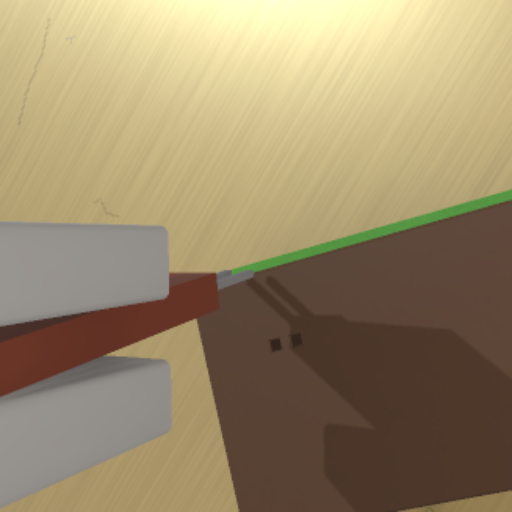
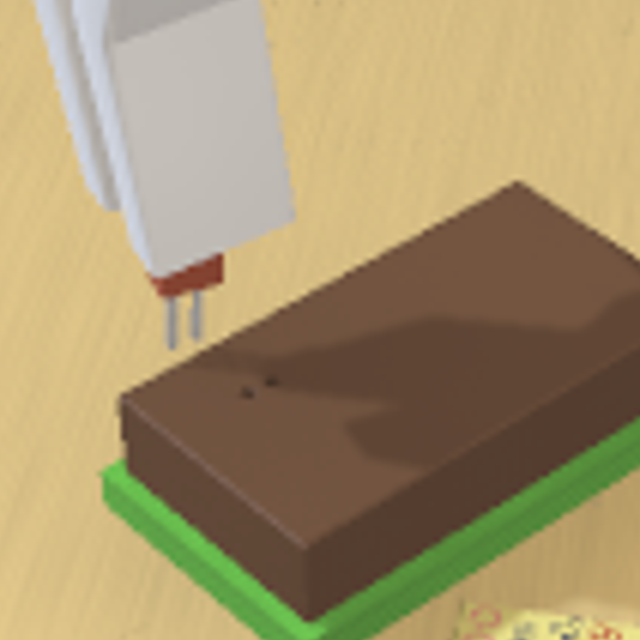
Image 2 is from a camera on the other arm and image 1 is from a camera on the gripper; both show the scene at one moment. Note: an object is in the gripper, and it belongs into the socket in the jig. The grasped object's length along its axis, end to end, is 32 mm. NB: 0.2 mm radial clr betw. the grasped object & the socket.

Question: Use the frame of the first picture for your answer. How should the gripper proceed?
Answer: Swing the object's rear end 6.1° toward the top of the picture, pivoting on its tip. Twist it 13.5° anticlockwise, as seen from its rear end. Shift the object 8.2 mm toward the bottom of the picture and 2.5 mm nearer to the camera. Then push it straight in.

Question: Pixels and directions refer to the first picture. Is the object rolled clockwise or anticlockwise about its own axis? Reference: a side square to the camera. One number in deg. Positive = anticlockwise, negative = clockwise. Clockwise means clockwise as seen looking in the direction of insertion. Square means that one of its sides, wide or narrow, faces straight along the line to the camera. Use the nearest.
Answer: -16.4
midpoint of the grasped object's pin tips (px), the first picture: [239, 273]
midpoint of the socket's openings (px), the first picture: [285, 342]
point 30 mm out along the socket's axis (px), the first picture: [22, 429]
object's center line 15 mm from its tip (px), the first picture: [134, 309]
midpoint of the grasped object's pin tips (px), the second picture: [183, 342]
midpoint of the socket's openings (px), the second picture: [259, 387]
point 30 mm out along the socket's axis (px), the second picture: [240, 121]
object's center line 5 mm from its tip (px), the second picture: [184, 303]
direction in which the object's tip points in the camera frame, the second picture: [-0.11, 0.71, 0.70]
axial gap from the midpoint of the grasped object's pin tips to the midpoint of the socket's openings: 1.6 mm
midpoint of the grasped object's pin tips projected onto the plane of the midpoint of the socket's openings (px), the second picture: [185, 355]
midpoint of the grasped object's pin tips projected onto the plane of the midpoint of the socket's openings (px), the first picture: [249, 271]
